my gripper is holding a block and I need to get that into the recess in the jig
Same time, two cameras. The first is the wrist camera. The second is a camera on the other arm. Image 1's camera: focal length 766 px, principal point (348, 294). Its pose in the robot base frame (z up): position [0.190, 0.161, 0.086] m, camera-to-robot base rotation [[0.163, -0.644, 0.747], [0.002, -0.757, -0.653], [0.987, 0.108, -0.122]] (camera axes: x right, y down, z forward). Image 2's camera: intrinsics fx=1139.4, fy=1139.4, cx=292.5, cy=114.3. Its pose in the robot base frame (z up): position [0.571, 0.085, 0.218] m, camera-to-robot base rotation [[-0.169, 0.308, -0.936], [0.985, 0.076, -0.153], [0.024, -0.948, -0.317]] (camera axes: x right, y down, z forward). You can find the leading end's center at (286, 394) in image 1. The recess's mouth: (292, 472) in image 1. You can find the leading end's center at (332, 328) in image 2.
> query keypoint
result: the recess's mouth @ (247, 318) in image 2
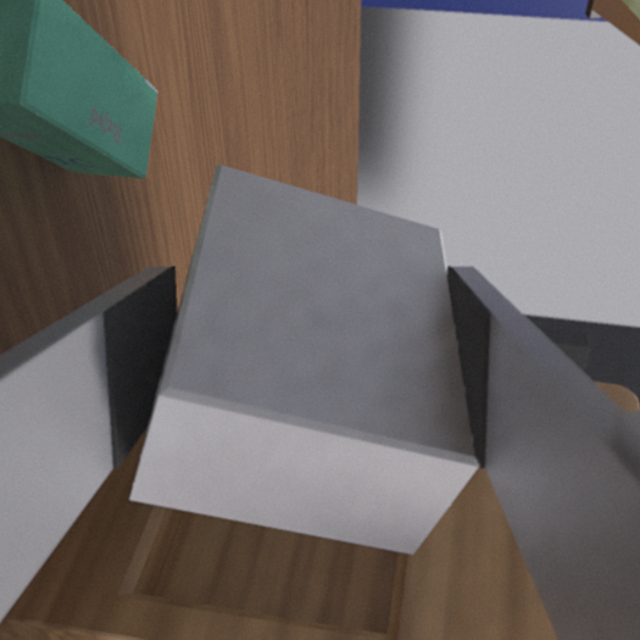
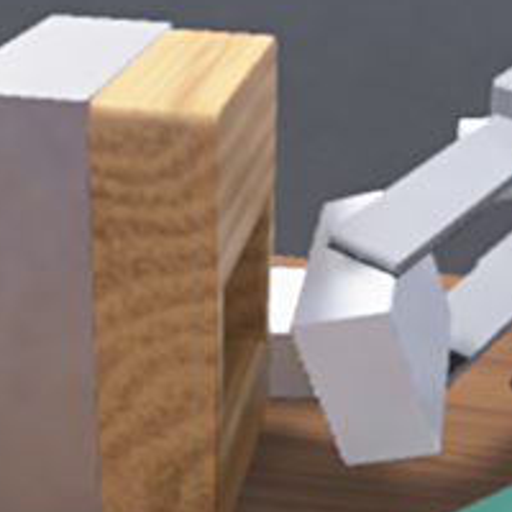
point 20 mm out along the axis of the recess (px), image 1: (288, 410)
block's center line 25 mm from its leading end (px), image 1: (328, 300)
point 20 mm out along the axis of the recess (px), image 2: (316, 326)
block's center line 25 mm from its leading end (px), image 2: (417, 313)
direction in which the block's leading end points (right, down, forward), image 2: [-0.93, 0.22, 0.30]
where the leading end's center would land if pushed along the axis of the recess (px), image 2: (247, 319)
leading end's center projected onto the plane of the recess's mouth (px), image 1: (292, 472)
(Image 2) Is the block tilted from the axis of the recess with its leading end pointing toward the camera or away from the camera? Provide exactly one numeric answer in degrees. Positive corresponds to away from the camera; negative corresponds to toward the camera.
+13
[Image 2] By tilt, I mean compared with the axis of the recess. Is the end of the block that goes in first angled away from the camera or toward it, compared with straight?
away
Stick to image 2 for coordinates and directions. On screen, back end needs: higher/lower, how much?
Lower, 15°
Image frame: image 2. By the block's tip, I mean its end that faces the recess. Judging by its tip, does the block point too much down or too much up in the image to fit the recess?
down
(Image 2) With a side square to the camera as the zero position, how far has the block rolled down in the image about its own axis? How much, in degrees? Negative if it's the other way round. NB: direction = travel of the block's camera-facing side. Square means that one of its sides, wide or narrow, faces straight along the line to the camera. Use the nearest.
+35
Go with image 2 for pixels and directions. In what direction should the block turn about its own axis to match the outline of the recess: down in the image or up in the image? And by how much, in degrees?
up, 9°
